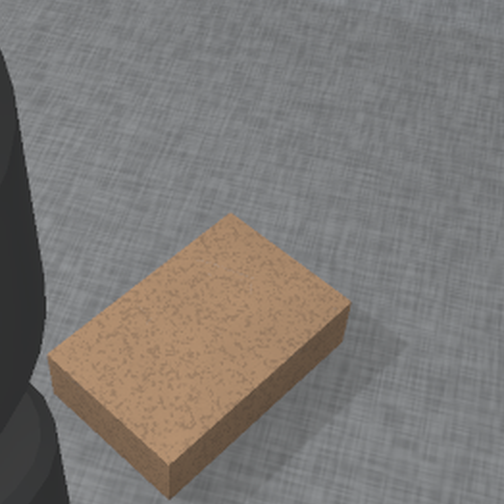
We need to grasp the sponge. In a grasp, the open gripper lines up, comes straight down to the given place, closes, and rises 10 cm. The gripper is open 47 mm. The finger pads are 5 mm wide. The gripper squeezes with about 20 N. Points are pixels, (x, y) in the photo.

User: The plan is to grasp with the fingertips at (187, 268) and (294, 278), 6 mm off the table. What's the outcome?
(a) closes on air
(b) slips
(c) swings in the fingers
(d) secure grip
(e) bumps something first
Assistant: b
